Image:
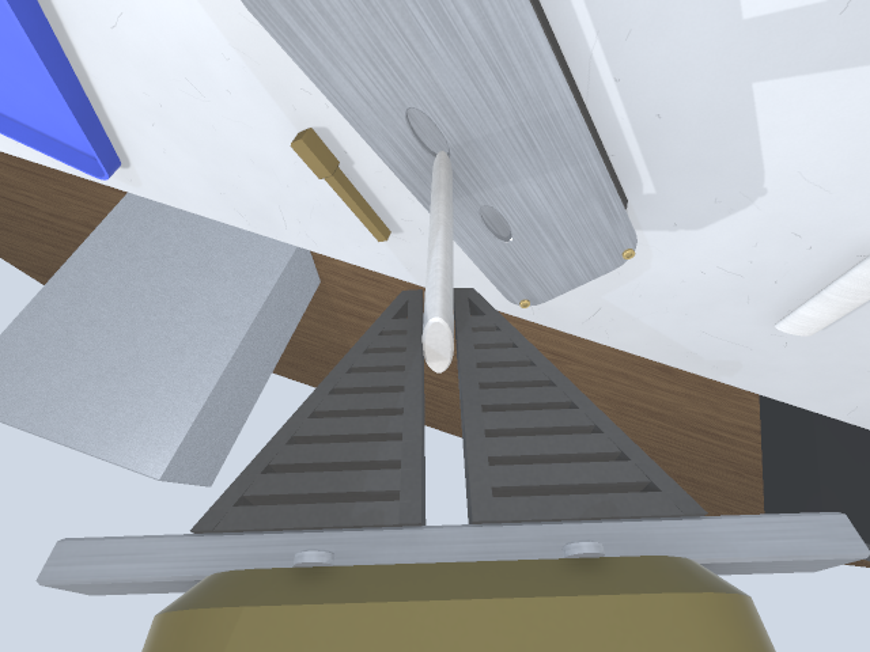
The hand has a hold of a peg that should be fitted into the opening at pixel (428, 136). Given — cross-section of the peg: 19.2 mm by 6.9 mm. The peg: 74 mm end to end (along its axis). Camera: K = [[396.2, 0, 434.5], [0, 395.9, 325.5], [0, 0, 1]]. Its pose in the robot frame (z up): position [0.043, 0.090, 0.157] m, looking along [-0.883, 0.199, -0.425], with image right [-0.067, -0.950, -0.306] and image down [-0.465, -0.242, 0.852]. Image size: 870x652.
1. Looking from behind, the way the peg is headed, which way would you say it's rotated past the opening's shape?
Clockwise.

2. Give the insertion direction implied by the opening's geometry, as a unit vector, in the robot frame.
[-0.23, 0.32, -0.92]

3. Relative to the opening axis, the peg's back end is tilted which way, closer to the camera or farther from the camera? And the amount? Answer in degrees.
0°

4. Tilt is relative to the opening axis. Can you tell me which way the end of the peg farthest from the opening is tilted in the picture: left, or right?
Left

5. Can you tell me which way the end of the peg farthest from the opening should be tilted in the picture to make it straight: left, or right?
Right

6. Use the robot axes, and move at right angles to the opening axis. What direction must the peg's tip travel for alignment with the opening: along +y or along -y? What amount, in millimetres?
5 mm +y

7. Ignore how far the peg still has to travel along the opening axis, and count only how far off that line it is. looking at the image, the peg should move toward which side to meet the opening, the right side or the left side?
the left side

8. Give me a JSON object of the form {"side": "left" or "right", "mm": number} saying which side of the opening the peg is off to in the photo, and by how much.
{"side": "right", "mm": 4}

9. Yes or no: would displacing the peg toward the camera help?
Yes

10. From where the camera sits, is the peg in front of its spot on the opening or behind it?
behind

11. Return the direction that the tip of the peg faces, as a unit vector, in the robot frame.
[-0.24, 0.29, -0.93]

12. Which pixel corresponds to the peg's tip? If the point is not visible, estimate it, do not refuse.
(442, 178)

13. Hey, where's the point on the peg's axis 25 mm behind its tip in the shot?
(441, 220)

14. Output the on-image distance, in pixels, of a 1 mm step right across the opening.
3.2

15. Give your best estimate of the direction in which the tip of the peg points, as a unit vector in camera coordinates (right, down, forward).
[0.03, -0.75, 0.66]

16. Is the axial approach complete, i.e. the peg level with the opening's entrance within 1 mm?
yes

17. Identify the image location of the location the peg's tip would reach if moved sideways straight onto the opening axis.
(428, 136)

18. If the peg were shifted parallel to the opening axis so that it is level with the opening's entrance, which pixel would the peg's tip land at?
(442, 177)
